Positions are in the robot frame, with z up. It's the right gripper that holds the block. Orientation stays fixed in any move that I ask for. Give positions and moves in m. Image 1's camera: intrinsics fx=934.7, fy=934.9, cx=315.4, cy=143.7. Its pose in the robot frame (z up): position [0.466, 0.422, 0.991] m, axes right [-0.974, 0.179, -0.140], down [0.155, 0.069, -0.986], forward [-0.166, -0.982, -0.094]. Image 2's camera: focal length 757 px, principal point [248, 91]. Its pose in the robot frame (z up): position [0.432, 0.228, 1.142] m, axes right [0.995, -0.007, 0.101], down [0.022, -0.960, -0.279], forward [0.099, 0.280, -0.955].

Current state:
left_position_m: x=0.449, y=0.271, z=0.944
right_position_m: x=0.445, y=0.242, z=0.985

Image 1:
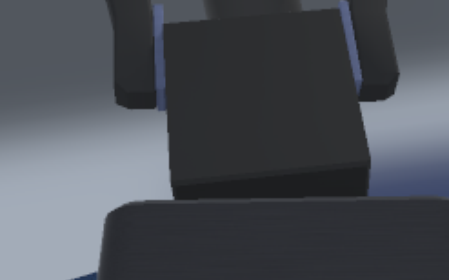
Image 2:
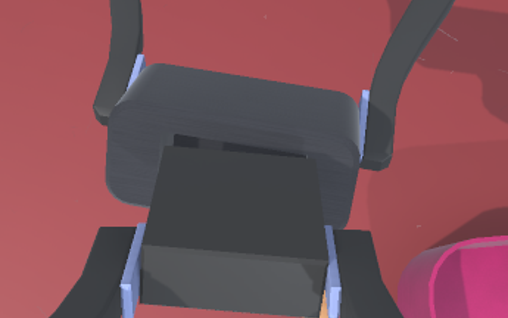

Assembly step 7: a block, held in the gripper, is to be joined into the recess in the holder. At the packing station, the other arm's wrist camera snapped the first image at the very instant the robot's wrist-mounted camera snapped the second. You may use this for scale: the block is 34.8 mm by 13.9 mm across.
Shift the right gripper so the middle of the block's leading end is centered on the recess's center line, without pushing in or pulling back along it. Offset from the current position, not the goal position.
x=-0.002, y=-0.001, z=-0.002
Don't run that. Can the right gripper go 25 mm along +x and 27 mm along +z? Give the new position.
x=0.470, y=0.242, z=1.012
